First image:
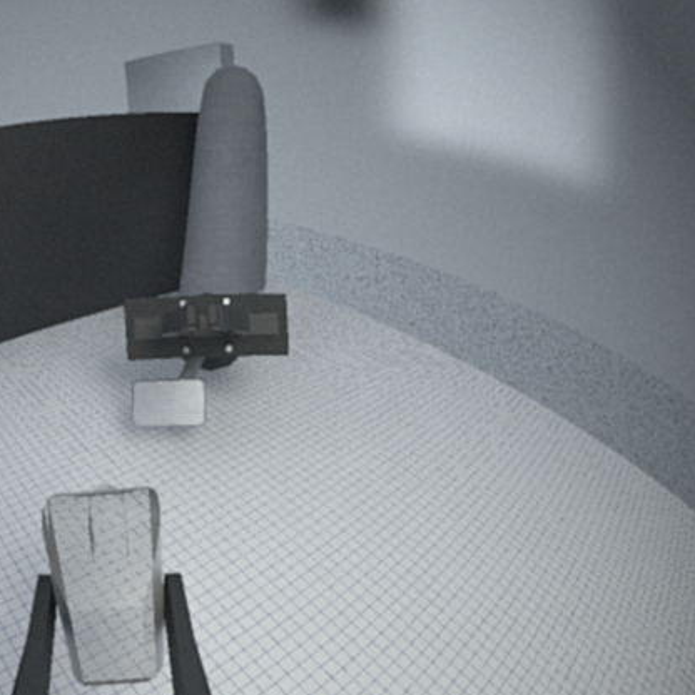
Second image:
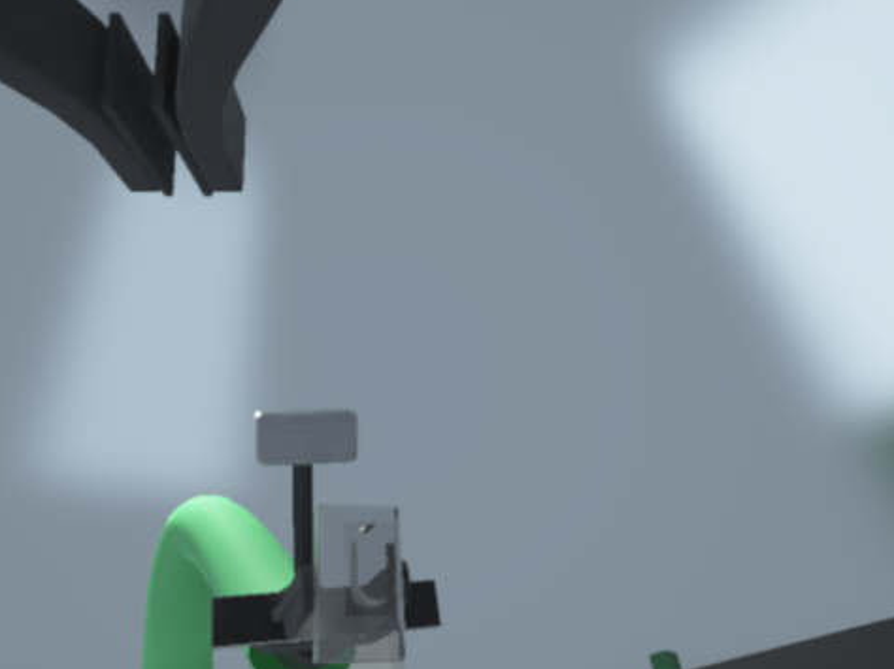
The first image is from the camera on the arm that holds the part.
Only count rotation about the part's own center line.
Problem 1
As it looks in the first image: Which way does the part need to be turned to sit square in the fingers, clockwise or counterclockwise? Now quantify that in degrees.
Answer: 5 degrees clockwise
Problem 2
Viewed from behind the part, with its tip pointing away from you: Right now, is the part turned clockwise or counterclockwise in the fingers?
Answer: counterclockwise
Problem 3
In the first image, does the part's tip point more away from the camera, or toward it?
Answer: away
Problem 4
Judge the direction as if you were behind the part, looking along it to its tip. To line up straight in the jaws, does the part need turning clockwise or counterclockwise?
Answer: clockwise
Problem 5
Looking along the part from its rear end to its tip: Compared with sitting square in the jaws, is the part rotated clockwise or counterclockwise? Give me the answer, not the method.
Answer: counterclockwise
